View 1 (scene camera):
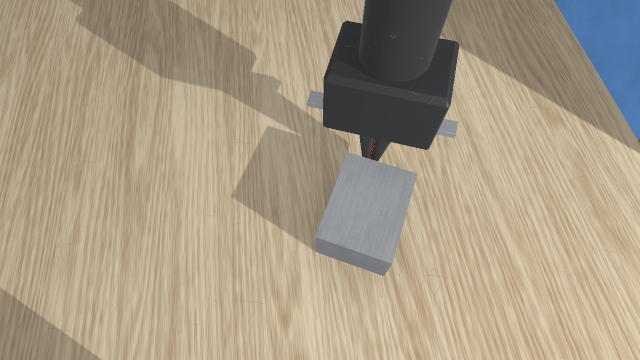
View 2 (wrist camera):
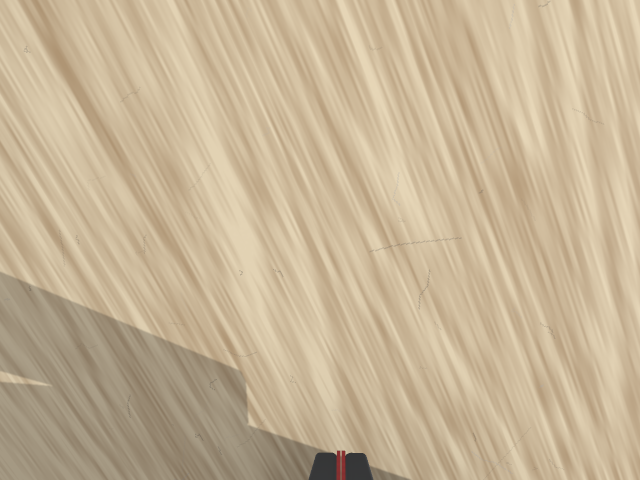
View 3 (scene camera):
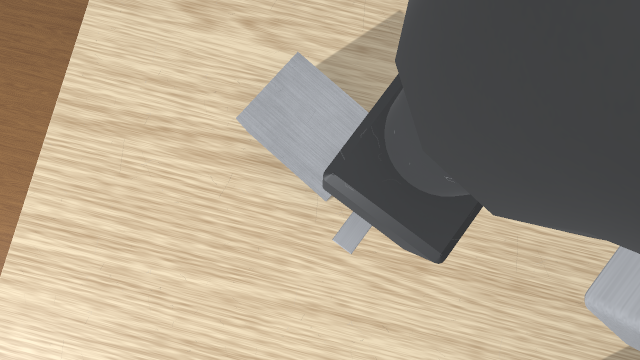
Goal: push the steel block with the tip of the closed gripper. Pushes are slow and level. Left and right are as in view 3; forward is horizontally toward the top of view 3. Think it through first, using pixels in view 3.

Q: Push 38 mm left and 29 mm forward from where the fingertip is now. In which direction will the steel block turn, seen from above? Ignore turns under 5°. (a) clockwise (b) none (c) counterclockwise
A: Center of mass: [312, 131]
Path: [383, 173] to [333, 136]
Looking along the push, its line passes 8 mm right of the center of mass.
Pushing on the right turns it counterclockwise.
Answer: c
